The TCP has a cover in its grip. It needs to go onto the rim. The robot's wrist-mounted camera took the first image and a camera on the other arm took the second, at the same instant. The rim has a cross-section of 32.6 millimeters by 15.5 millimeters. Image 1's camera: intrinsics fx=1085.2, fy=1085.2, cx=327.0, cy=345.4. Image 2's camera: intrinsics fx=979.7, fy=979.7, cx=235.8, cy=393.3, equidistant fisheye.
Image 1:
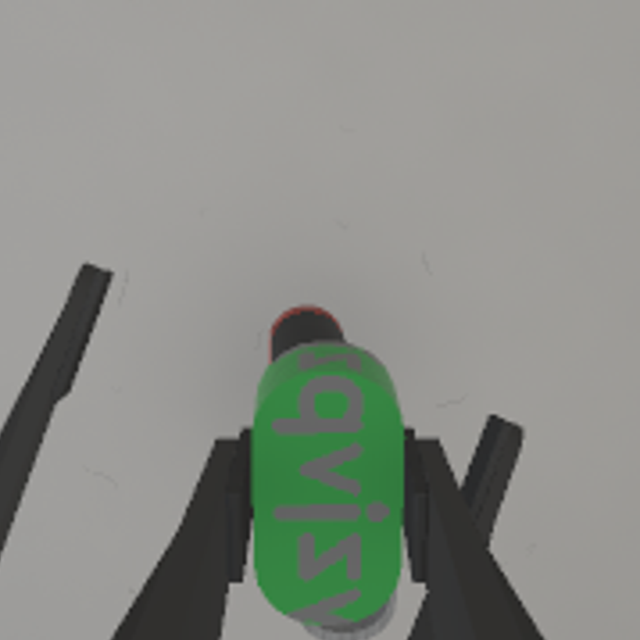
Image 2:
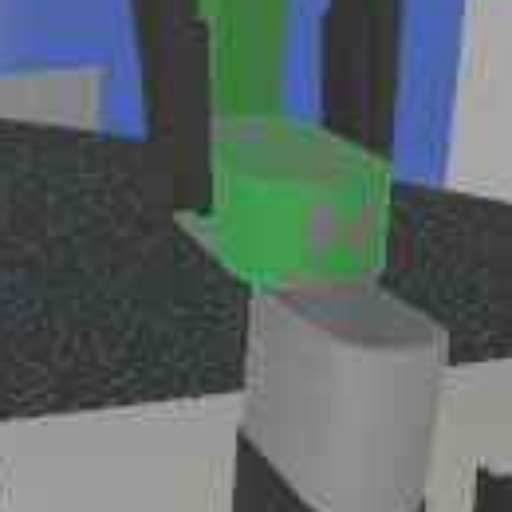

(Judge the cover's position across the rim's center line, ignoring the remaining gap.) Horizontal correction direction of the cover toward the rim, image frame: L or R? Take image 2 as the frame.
R
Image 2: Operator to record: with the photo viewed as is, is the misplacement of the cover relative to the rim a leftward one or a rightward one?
Leftward
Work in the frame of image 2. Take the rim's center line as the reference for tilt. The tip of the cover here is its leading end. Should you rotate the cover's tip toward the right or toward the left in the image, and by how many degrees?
Toward the left, 2°
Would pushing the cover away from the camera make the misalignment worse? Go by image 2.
Yes
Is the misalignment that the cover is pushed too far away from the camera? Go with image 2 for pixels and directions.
Yes
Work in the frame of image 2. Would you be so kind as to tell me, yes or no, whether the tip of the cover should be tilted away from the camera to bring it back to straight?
No
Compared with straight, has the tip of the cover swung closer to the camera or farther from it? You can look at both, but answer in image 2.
farther
